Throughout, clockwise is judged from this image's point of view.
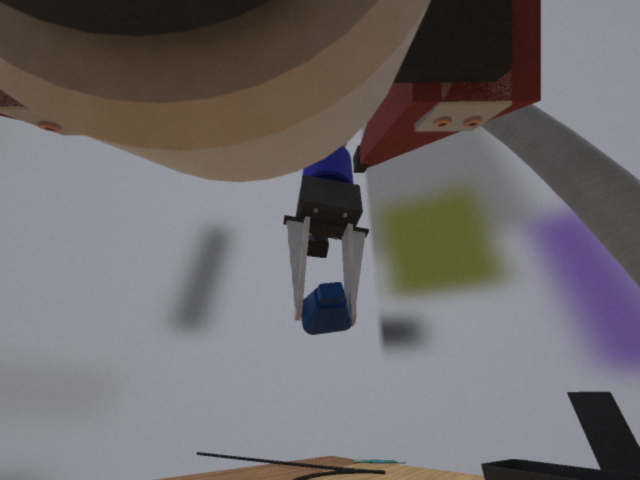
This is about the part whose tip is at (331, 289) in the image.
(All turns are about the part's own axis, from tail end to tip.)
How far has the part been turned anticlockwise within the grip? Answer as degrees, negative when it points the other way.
+11
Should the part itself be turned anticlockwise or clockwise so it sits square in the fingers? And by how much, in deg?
11° clockwise
